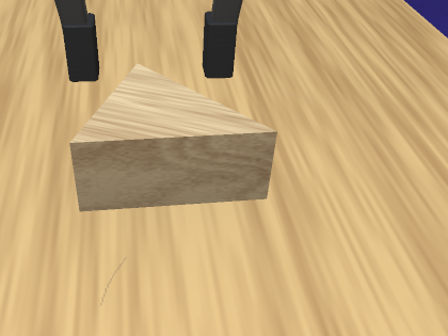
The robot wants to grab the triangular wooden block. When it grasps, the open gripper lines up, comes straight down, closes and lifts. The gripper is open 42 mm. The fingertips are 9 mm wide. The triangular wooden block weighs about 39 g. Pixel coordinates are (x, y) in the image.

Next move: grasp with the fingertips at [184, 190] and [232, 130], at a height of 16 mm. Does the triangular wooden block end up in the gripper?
Yes.
